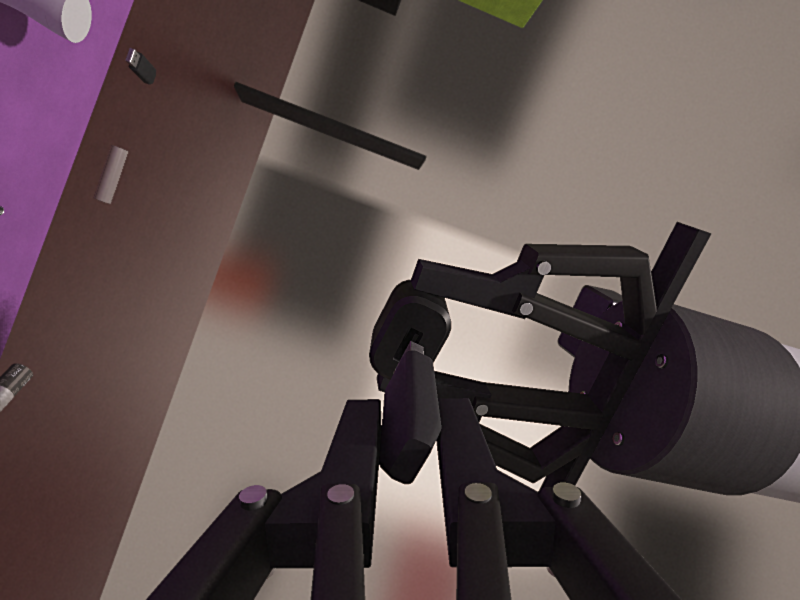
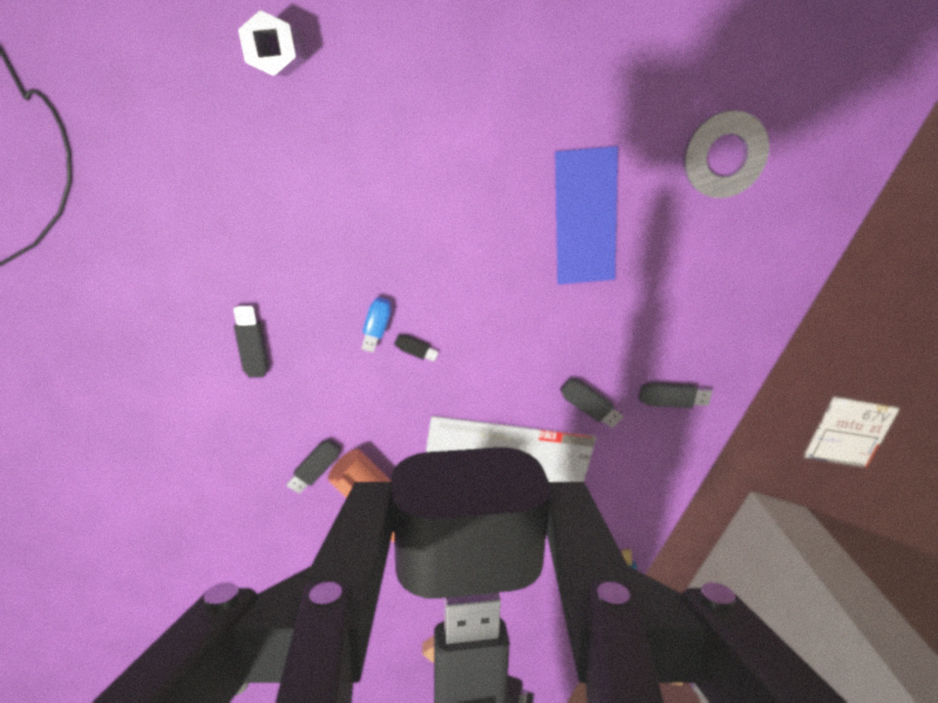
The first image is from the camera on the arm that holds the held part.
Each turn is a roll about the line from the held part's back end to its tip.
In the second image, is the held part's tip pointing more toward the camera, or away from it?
Toward
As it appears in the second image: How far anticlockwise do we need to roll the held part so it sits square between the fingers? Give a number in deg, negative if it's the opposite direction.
-27
